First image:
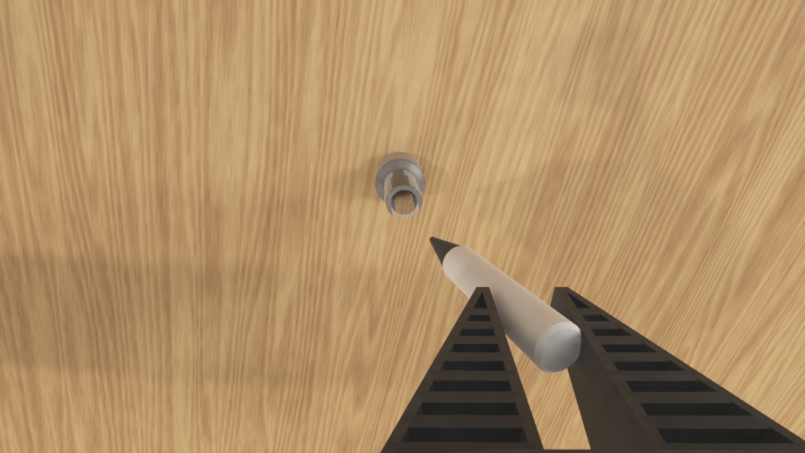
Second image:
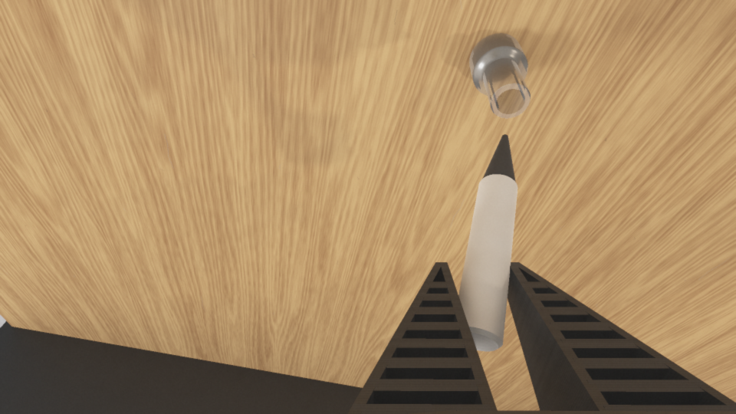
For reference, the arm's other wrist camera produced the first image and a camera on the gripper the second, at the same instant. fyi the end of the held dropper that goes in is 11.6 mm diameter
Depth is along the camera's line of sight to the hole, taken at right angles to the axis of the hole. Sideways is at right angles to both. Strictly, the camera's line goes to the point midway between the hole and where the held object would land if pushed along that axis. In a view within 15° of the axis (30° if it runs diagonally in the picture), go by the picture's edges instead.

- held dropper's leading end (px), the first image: (432, 239)
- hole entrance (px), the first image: (404, 202)
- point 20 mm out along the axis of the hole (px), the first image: (407, 217)
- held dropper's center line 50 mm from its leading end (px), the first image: (491, 290)
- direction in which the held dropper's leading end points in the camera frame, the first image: [-0.29, -0.25, 0.92]
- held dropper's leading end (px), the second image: (505, 136)
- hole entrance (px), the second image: (510, 101)
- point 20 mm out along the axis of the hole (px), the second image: (518, 125)
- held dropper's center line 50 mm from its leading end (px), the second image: (490, 240)
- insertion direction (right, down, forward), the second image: [0.09, -0.69, 0.72]
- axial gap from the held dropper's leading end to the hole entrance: 34.8 mm
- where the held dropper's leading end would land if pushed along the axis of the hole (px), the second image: (492, 93)
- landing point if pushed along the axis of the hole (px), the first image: (422, 209)
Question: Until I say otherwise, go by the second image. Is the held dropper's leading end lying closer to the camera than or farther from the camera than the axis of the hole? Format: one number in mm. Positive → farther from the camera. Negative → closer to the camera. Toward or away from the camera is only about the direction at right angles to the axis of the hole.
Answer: -7.5
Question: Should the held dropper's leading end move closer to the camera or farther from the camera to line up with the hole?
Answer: farther
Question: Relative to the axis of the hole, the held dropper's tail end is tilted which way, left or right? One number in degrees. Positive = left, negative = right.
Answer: 14
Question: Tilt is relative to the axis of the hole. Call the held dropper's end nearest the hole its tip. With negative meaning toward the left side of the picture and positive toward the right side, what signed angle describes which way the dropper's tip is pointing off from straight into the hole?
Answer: +14°
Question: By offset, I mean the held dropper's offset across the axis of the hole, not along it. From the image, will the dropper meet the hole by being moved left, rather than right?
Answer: No
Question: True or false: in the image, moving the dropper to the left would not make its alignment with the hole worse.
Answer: False
